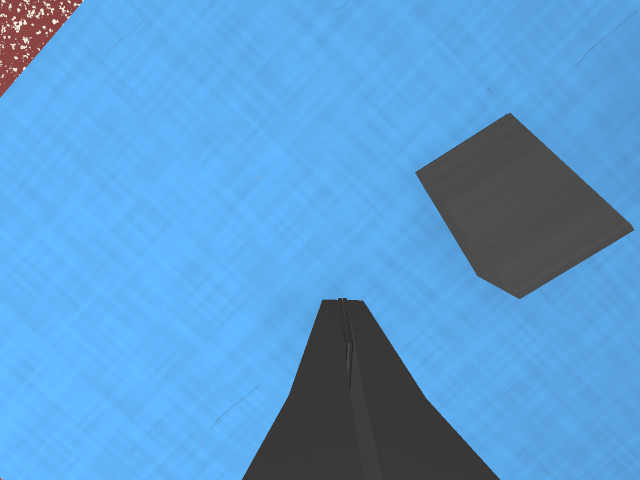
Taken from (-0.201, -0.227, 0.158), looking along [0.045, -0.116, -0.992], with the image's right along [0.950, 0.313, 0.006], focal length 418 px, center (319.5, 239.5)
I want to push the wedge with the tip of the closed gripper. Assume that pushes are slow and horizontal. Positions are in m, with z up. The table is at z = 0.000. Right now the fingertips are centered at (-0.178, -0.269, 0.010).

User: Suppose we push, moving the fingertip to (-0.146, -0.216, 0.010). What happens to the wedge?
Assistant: It slides, and turns clockwise by about 25° (seen from above).

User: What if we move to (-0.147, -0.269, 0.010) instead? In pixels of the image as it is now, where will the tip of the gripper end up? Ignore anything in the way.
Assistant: (420, 343)

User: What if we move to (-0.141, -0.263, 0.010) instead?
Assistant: (441, 332)
